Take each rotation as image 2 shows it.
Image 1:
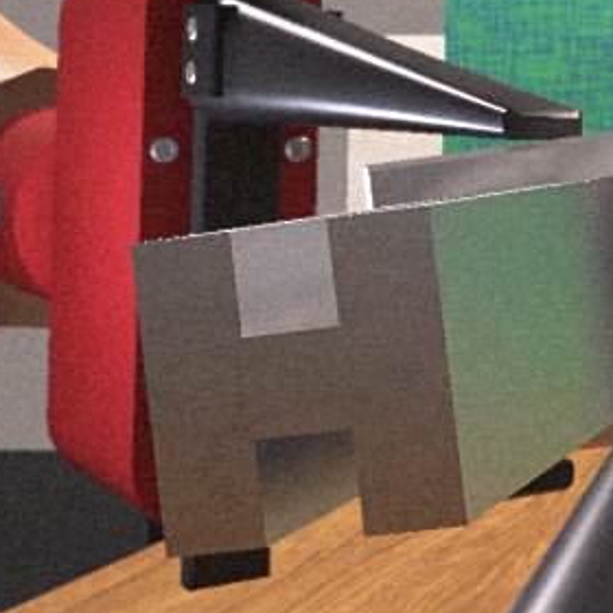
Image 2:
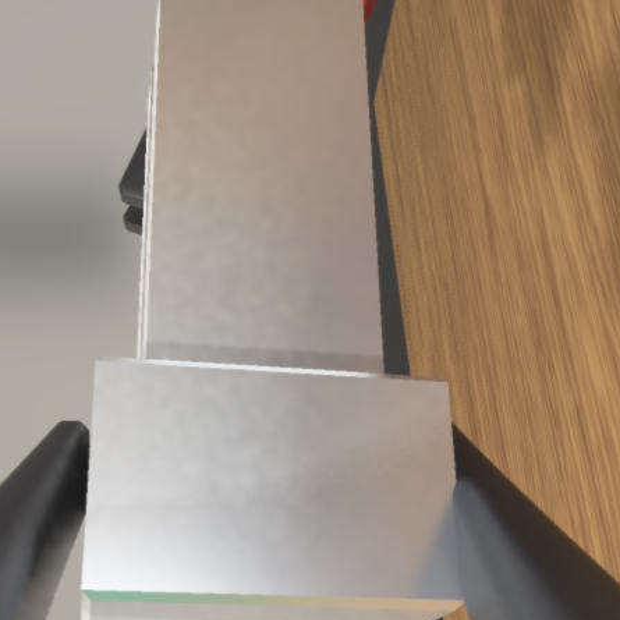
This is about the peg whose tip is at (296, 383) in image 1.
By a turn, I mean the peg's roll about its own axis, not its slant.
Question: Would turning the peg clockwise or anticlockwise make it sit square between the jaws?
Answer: anticlockwise
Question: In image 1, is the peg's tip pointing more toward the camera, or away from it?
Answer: toward
